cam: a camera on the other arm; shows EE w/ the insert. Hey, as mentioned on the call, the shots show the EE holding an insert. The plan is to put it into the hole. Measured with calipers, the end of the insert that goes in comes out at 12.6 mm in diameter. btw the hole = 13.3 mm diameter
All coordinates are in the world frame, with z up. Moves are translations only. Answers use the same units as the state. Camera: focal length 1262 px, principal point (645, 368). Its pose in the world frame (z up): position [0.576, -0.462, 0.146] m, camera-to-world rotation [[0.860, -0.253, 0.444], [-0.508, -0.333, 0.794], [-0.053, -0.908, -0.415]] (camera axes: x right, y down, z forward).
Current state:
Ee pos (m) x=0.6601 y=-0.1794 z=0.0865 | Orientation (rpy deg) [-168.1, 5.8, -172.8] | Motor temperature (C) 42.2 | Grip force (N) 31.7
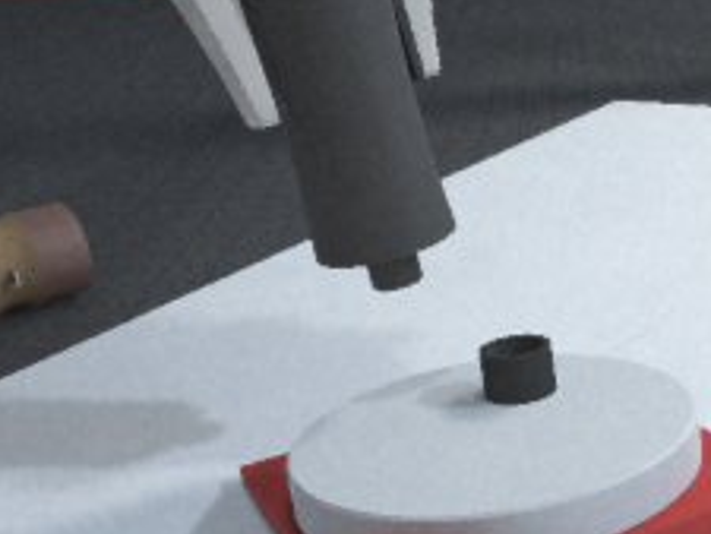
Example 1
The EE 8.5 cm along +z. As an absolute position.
x=0.6601 y=-0.1794 z=0.1715

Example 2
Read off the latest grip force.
31.7 N
